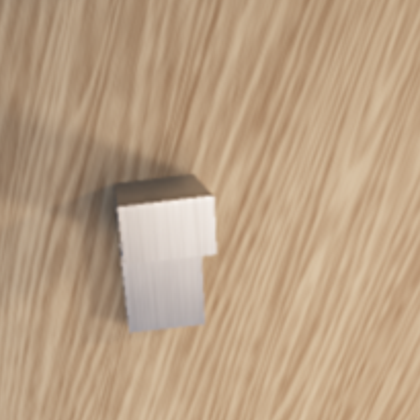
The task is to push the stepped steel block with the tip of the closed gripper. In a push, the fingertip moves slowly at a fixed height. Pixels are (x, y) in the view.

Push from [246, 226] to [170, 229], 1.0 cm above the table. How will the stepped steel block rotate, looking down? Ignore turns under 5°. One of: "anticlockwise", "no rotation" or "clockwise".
no rotation
